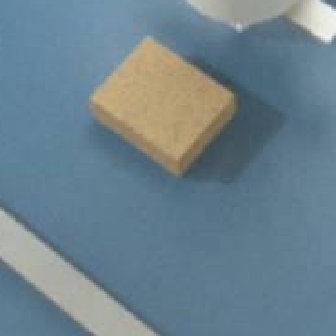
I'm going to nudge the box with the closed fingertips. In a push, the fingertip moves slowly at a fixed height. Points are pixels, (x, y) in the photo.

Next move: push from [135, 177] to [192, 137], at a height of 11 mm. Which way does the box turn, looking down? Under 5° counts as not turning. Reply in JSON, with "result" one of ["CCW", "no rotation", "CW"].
{"result": "CCW"}
